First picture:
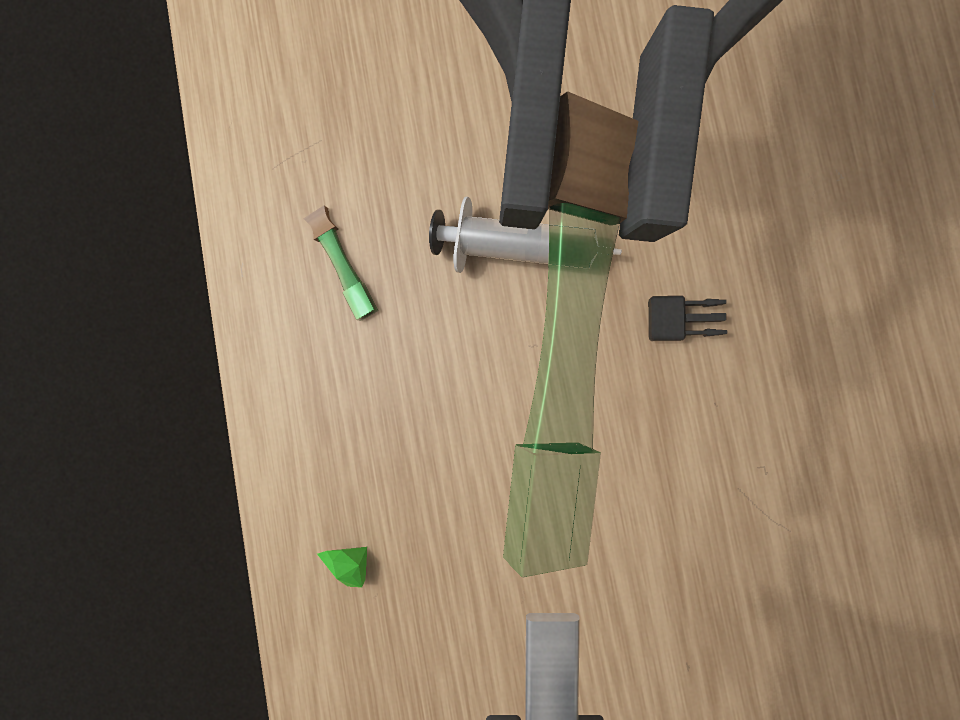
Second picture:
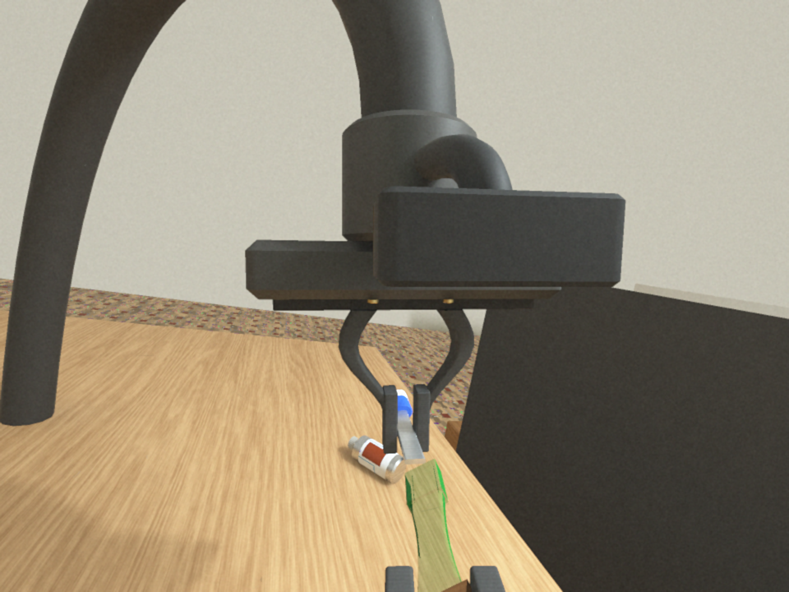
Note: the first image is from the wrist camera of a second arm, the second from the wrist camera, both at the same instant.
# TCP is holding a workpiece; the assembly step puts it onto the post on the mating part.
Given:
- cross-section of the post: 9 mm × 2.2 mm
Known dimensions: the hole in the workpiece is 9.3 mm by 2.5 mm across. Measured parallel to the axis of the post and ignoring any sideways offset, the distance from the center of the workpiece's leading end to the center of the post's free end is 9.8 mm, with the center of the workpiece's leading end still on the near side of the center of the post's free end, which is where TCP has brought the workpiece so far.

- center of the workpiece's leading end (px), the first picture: [545, 562]
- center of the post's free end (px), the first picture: [552, 617]
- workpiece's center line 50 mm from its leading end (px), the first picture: [580, 257]
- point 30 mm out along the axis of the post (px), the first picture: [554, 440]
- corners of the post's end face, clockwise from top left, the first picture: [525, 612], [577, 612], [580, 621], [526, 621]
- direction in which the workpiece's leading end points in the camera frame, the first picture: [-0.10, 0.99, 0.05]
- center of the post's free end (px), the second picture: [415, 461]
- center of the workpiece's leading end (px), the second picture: [422, 472]
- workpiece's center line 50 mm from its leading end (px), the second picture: [438, 579]
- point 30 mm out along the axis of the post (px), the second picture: [429, 506]
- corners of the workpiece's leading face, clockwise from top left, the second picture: [404, 472], [434, 457], [441, 471], [411, 486]
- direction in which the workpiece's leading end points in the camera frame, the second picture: [-0.01, -0.04, 1.00]
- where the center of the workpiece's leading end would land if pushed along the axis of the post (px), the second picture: [418, 459]
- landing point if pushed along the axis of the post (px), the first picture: [544, 619]
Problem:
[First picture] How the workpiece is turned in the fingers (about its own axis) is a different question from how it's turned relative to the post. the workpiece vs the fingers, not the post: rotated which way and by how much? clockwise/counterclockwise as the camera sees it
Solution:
counterclockwise, 27°
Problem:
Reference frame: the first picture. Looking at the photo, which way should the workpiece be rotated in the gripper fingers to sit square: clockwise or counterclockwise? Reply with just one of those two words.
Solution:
clockwise
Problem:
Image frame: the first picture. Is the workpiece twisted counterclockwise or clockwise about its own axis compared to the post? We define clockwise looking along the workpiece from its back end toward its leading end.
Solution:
counterclockwise
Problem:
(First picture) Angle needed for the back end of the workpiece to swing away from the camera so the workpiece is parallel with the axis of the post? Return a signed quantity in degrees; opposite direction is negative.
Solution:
-1
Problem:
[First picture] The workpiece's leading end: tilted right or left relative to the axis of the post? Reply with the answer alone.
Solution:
left
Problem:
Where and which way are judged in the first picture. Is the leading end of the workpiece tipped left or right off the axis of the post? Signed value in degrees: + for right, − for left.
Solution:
-6
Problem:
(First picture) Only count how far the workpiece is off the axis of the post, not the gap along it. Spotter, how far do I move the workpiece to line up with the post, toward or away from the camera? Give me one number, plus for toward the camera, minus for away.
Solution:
-1 mm
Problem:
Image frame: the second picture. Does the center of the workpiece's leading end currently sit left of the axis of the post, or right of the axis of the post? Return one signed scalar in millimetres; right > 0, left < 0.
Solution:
2
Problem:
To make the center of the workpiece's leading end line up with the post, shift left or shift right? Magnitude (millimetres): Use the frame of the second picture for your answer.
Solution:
left, 2 mm
